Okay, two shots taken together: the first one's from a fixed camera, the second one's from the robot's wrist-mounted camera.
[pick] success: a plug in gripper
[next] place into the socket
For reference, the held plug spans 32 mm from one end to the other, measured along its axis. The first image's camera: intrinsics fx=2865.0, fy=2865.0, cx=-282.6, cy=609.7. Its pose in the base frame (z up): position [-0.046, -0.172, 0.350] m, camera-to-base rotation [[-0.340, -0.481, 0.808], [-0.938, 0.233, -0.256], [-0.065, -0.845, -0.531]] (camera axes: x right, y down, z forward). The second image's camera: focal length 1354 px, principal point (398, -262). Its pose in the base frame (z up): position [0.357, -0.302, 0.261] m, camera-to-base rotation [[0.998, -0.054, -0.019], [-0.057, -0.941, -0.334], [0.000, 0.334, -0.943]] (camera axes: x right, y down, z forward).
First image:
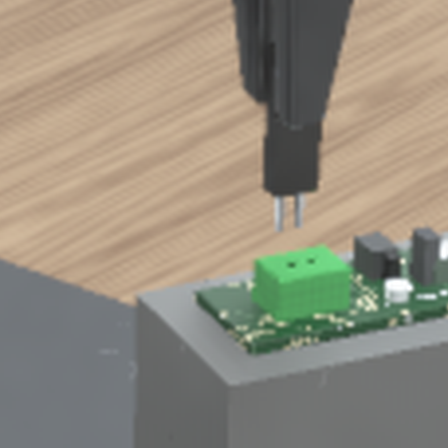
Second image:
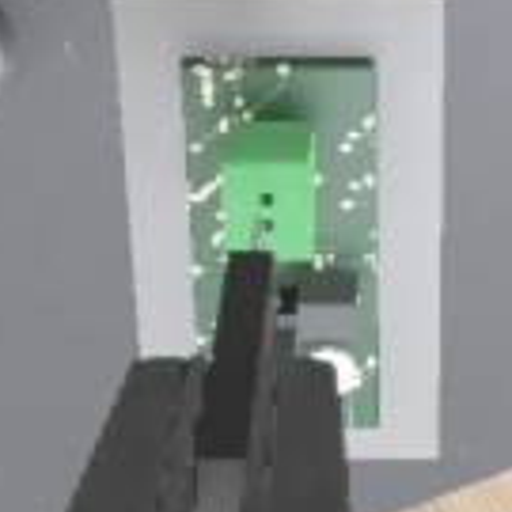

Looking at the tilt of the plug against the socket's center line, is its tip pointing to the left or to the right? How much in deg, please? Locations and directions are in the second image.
0°
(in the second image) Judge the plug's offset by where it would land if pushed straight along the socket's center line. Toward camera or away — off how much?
2.8 mm toward the camera.
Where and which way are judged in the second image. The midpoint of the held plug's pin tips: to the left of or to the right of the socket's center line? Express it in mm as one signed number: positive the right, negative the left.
-0.4
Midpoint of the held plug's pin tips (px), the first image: (288, 228)
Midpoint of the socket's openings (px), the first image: (302, 261)
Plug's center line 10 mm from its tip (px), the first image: (291, 172)
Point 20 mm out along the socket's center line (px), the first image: (307, 151)
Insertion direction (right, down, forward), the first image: [0.06, 0.85, 0.53]
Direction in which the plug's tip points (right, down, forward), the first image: [0.06, 0.85, 0.53]
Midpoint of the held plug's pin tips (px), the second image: (259, 233)
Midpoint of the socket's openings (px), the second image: (266, 213)
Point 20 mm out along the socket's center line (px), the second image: (247, 351)
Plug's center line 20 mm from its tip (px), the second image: (238, 382)
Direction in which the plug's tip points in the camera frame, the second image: [0.00, -0.33, 0.94]
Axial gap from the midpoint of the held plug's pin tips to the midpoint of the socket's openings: 6.6 mm
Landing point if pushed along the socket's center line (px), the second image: (265, 192)
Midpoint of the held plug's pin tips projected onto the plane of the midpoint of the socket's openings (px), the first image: (287, 265)
